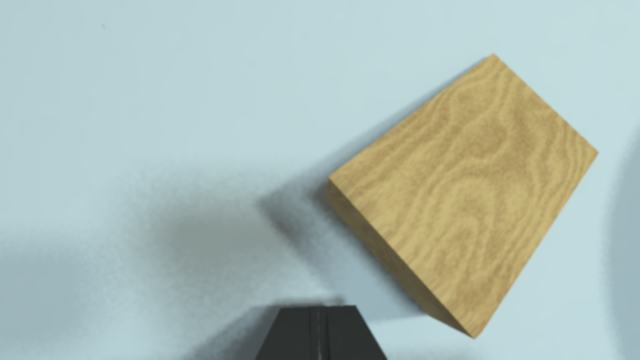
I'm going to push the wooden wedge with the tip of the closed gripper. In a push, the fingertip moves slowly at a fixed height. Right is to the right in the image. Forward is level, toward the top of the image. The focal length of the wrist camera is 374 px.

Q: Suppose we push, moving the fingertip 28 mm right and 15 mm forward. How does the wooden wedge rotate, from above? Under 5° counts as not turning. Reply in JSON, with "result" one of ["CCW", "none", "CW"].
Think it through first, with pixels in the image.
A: The push goes from (318, 312) to (419, 255).
In the image, it goes mostly right.
The center of mass is at (450, 191).
The push's line passes below the center of mass.
Pushing right, below the center of mass, turns it counterclockwise.
Answer: {"result": "CCW"}
